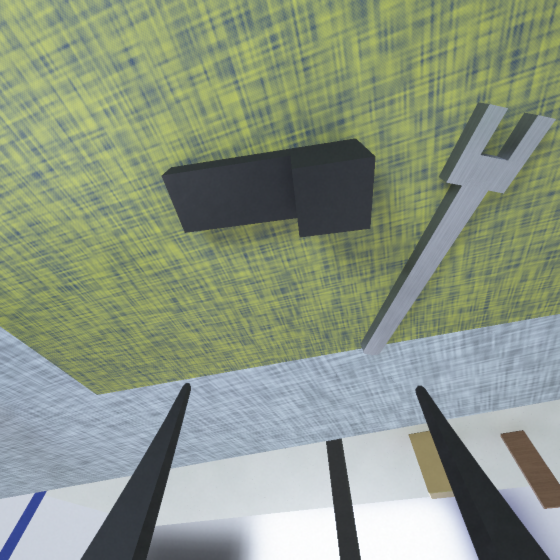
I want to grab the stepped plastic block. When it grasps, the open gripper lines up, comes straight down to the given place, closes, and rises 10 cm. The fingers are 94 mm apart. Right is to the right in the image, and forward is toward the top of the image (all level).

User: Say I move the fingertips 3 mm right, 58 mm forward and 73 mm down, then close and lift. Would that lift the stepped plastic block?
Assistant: No.

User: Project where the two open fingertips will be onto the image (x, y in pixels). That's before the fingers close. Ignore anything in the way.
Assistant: [211, 184] and [401, 186]

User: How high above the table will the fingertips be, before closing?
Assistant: 47 mm
